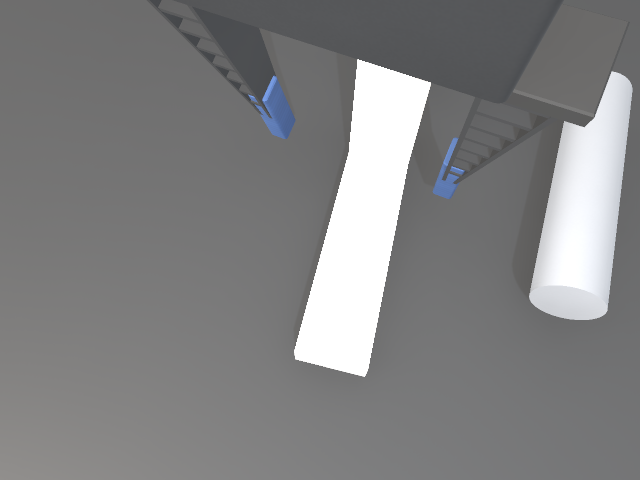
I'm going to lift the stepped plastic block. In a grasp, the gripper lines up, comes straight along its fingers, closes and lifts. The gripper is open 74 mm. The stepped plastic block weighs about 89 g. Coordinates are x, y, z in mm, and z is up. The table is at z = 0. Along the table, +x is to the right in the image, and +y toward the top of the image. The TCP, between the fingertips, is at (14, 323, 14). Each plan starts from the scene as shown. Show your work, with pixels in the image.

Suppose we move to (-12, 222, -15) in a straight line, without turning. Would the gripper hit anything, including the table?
Path of the gripper's tip: (361, 154) to (304, 385)
Height above the table: 14 mm to -15 mm
After 46 mm, a finger hits the table at (248, 222).
Answer: Yes.

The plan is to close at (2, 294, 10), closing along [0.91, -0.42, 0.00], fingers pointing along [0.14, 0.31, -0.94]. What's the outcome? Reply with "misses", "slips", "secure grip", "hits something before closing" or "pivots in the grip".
Open fingertips: (265, 183) and (415, 242)
Their height above the table: 10 mm
Way in: clear.
The fingers overlap it by 4 mm from their tips.
Width at the pads: 28 mm
Once gripped, the pads press on it head-on.
Weight: about 89 g
Center of mass: (378, 153)
The pads can hold that.
Answer: secure grip
